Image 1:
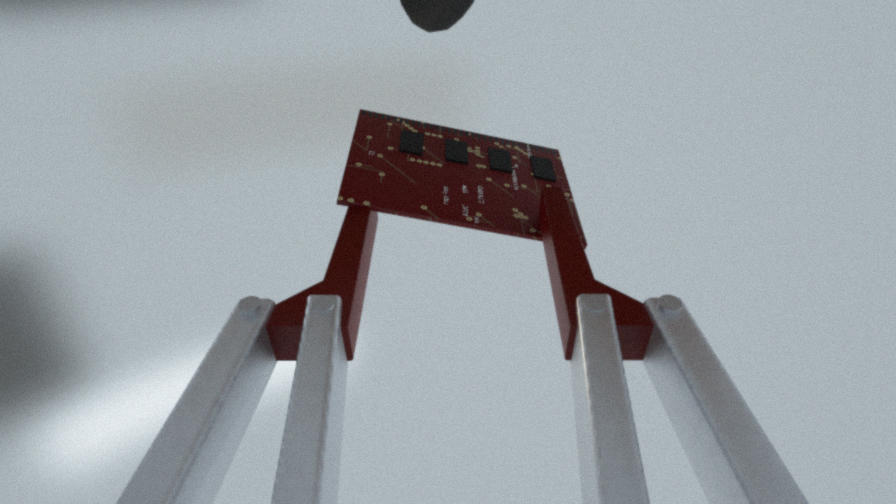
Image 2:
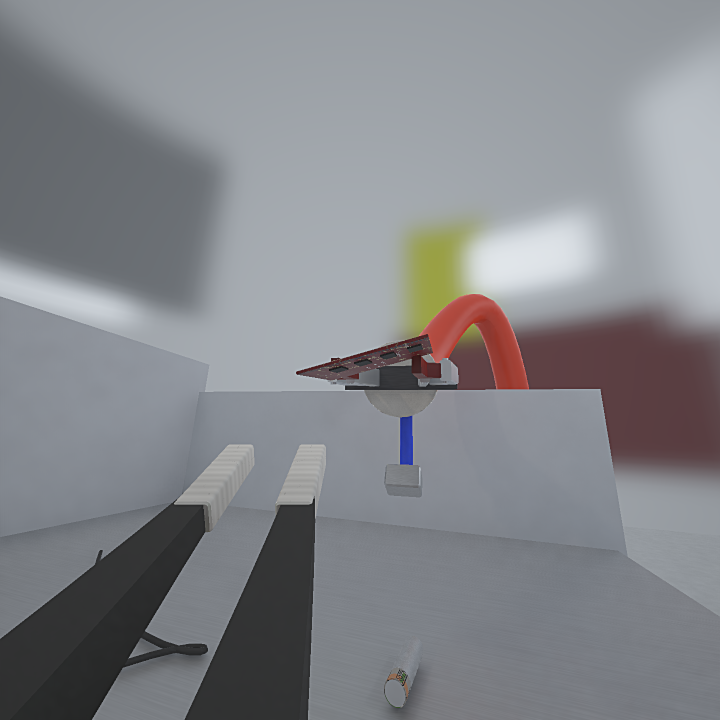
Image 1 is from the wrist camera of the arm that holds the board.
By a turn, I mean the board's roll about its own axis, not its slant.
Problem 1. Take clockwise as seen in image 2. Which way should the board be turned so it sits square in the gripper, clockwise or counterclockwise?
Clockwise

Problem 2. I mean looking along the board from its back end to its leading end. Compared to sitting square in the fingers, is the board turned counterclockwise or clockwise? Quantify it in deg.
Clockwise, 14°
